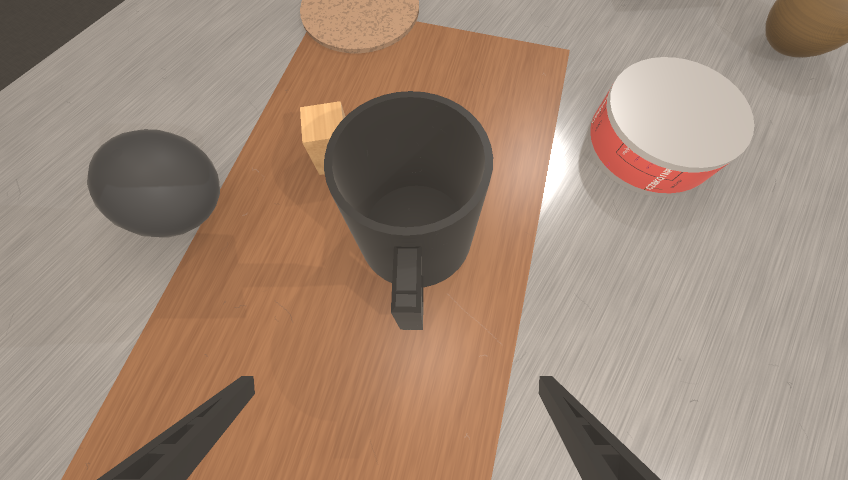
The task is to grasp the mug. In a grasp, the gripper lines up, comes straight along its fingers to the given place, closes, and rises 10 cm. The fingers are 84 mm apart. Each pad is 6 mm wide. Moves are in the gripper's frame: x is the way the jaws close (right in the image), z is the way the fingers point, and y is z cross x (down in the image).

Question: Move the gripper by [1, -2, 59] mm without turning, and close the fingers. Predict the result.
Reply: It's held firmly, and lifts cleanly.

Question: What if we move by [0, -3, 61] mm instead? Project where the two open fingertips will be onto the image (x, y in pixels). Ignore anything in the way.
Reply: [316, 307] and [499, 306]

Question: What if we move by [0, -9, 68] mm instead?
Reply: [320, 290] and [496, 289]
